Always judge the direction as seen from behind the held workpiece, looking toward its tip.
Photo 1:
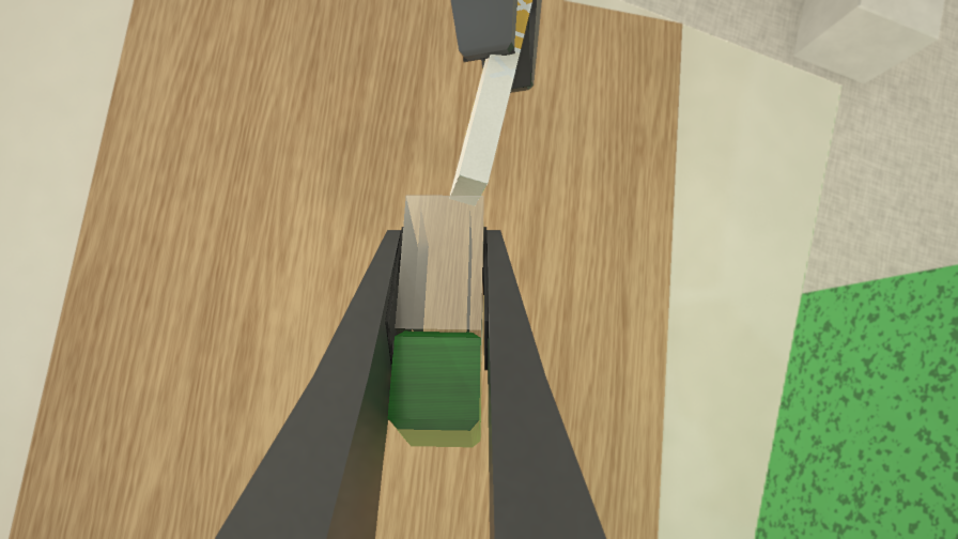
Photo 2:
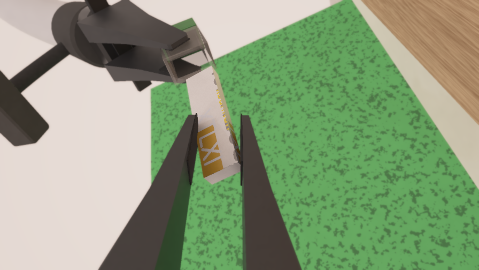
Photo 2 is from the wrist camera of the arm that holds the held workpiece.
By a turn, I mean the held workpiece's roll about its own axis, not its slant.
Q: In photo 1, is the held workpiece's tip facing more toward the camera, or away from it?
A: Toward
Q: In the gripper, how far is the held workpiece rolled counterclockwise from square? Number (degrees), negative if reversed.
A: 26
